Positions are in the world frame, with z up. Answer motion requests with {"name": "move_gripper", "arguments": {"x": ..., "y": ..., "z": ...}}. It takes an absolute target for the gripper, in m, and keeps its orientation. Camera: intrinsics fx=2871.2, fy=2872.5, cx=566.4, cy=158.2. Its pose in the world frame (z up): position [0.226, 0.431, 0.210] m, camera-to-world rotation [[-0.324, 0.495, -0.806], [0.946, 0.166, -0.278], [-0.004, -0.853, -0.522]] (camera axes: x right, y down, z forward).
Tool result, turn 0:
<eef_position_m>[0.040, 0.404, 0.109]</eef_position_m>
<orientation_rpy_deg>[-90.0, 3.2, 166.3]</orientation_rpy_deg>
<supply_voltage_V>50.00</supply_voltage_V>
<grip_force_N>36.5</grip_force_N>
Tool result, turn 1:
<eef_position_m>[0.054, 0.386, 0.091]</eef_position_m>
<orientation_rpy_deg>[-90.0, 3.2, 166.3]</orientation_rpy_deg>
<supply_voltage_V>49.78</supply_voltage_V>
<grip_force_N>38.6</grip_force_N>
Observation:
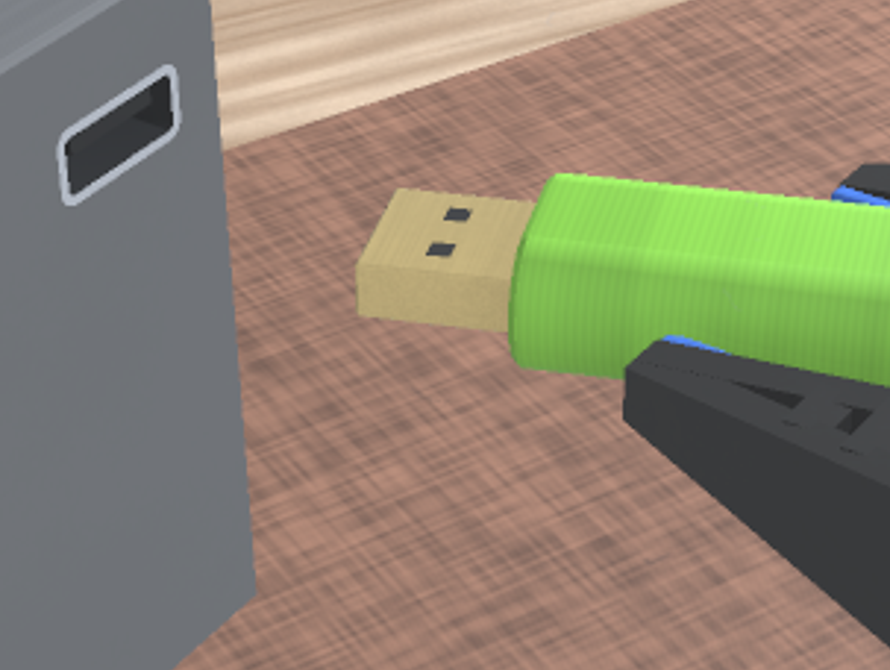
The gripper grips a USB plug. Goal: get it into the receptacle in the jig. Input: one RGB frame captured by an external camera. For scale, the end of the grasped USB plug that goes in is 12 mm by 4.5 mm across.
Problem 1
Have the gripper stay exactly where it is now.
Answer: {"name": "move_gripper", "arguments": {"x": 0.054, "y": 0.386, "z": 0.091}}
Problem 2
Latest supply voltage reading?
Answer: 49.78 V
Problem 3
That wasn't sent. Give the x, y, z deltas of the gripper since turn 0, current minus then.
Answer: [0.014, -0.018, -0.018]
